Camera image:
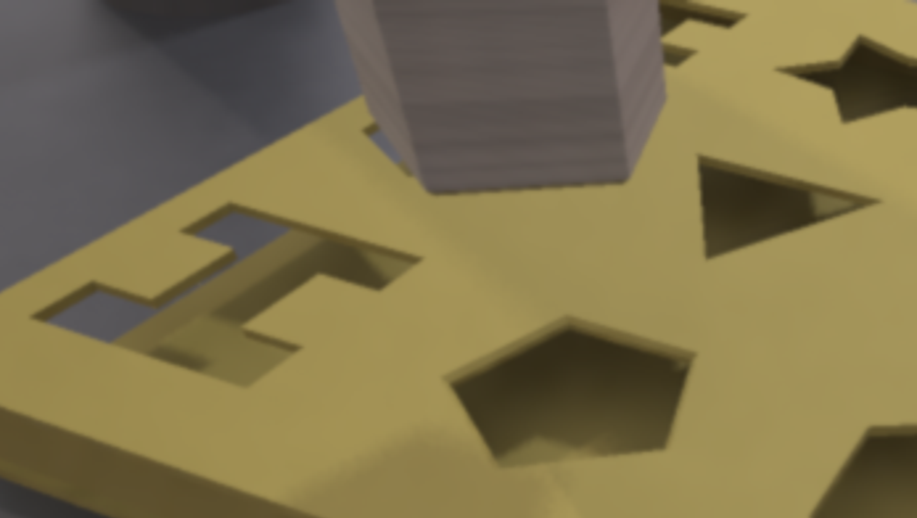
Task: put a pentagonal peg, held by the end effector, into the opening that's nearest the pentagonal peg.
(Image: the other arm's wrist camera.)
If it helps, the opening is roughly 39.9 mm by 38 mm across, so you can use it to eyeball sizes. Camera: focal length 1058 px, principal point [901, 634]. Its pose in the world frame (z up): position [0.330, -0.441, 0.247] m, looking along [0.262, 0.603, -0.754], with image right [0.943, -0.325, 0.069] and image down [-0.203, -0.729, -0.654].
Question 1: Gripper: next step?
It's lined up and straight, so push it straight in.
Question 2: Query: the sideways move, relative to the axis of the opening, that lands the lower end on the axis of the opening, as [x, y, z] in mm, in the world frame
[-0.1, -0.1, 0.0]
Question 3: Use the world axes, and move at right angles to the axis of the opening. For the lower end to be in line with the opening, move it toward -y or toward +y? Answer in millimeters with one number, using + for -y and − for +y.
+0.1
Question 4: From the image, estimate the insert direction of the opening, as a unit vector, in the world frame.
[0.00, 0.00, -1.00]
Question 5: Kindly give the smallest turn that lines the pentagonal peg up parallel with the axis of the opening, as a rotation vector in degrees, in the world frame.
[0, 0, 0]
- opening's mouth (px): [575, 389]
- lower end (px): [526, 134]
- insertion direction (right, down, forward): [-0.07, 0.65, 0.75]
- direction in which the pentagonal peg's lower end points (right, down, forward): [-0.06, 0.65, 0.75]
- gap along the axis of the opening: 41.4 mm
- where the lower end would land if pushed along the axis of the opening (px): [575, 388]
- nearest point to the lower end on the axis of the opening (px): [525, 135]
